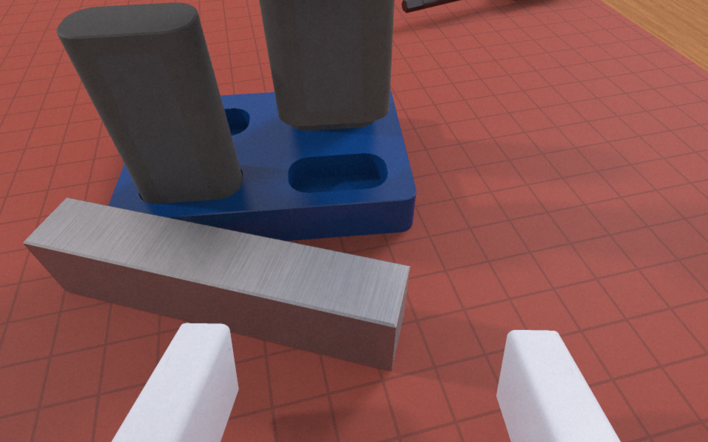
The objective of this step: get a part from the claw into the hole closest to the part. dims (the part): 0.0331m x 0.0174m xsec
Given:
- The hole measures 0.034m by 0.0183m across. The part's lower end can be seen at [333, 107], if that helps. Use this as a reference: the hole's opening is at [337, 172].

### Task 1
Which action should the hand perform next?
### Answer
It's lined up and straight, so slide it straight in.
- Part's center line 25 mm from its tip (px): [328, 25]
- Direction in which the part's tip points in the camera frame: [0.02, 0.67, 0.74]
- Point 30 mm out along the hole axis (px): [333, 95]
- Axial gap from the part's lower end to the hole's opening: 25.8 mm
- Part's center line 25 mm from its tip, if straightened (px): [328, 25]
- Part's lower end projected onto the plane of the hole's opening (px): [337, 172]
